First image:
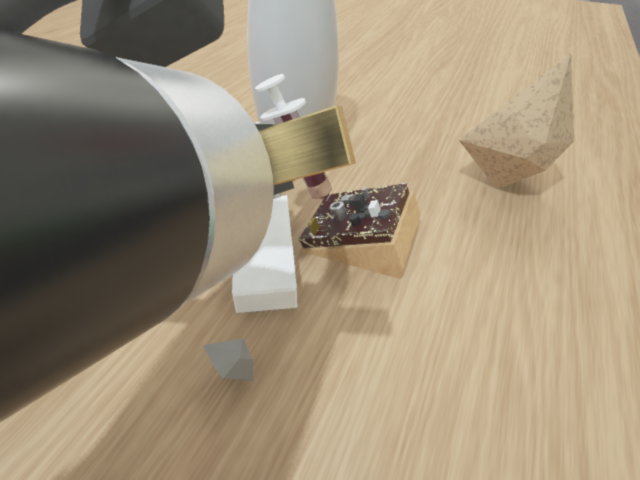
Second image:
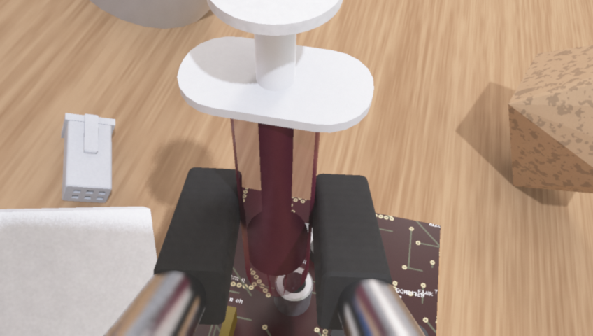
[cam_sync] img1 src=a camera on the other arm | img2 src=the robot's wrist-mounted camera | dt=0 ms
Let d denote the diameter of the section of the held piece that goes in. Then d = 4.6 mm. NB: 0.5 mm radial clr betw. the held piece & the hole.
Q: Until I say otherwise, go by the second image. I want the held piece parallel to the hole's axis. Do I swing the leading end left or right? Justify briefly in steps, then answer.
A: Leading end at (277, 290)
50 mm back along its center line: (276, 149)
If it were straight, that would be at (286, 151)
The difference has a component of 10.1 px left
At about 6.24 px/mm, that's 10.1 / 6.24 = 1.6 mm
Its back end leans asin(1.6 / 50) = 2° that way, so its leading end points right
Final answer: left
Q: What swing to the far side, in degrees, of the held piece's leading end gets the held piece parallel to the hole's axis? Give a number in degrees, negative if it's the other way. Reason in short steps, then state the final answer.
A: If it were straight, the held piece would be seen about 26° from end-on
It's seen about 26° from end-on
Its back end leans 26 - 26 = 0°
Final answer: 0
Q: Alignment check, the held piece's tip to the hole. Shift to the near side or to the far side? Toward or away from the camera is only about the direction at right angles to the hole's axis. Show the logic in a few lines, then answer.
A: The second image: leading end at (277, 290), hole at (294, 282)
The first image: leading end at (328, 207), hole at (336, 205)
Let g be the gap along the axis, d the offset away from the second image's camera, and s the offset to the right in the second image
s ≈ -3.7 mm
In the second image it looks -2.2 mm out along the axis: 0.45 g + 0.89 d + 0.03 s = -2.2
In the first image it looks 0.6 mm out along the axis: 0.89 g + 0.42 d - 0.19 s = 0.6
Solving: g = 1.3 mm, d = -3.0 mm
Final answer: far side
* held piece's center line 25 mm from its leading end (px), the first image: (312, 172)
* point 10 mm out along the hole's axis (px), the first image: (330, 191)
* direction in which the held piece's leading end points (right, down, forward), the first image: [0.39, 0.77, 0.50]
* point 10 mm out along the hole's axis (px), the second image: (296, 262)
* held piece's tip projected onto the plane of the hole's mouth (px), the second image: (277, 292)
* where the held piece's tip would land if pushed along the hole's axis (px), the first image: (329, 208)
